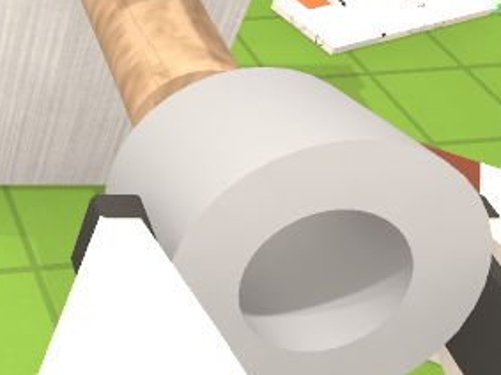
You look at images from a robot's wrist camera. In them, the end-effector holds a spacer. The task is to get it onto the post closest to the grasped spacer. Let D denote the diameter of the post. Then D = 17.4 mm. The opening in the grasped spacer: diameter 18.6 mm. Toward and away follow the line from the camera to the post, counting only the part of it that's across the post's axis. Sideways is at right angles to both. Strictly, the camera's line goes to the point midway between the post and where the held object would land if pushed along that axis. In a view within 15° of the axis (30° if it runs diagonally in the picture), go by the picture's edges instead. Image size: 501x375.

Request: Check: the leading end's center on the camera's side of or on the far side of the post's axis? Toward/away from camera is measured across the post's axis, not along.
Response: camera's side

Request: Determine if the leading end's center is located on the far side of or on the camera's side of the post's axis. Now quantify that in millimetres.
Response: camera's side, 3.6 mm

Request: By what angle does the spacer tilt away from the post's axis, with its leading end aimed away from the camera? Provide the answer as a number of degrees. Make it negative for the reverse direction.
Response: +16

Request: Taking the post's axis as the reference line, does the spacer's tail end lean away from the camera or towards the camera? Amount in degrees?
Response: towards, 16°

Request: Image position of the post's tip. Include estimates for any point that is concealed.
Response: (193, 114)

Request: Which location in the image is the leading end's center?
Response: (236, 189)

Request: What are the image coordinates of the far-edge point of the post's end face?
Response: (210, 148)

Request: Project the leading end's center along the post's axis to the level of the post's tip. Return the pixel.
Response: (190, 97)

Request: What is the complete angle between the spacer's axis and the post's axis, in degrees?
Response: 19°
